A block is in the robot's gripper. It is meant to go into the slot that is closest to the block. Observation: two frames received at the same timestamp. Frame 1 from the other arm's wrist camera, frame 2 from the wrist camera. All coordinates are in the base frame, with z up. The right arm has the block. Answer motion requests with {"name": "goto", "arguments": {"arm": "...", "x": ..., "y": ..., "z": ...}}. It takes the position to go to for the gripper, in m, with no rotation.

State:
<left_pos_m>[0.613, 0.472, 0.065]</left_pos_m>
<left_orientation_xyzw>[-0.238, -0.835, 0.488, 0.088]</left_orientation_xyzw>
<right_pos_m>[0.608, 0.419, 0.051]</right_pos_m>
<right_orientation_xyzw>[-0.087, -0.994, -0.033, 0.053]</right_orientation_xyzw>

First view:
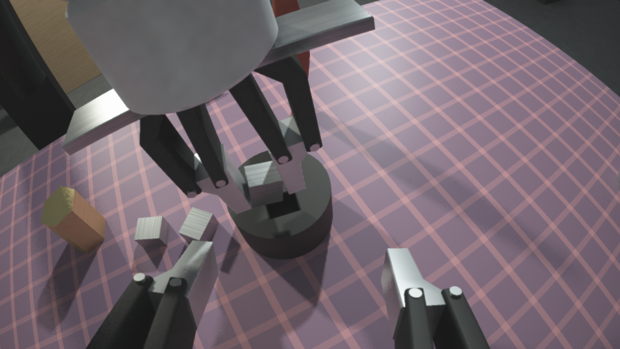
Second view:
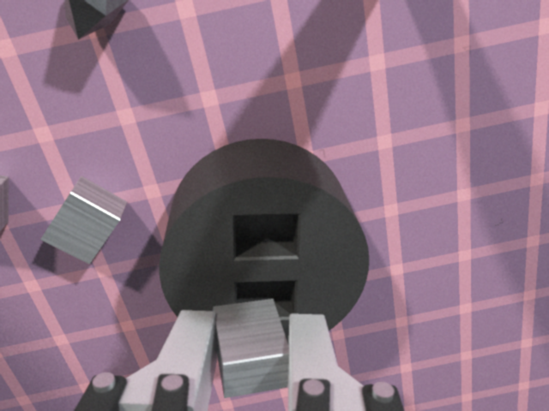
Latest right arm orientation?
[-0.087, -0.994, -0.033, 0.053]

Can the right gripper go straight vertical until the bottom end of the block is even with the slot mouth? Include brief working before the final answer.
Now at [0.608, 0.419, 0.051]
Move by [0.000, 0.000, -0.011]
x: 0.608 + 0.000 = 0.608
y: 0.419 + 0.000 = 0.419
z: 0.051 - 0.011 = 0.040
So: {"name": "goto", "arguments": {"arm": "right", "x": 0.608, "y": 0.419, "z": 0.040}}

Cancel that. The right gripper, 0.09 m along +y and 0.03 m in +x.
{"name": "goto", "arguments": {"arm": "right", "x": 0.638, "y": 0.509, "z": 0.051}}
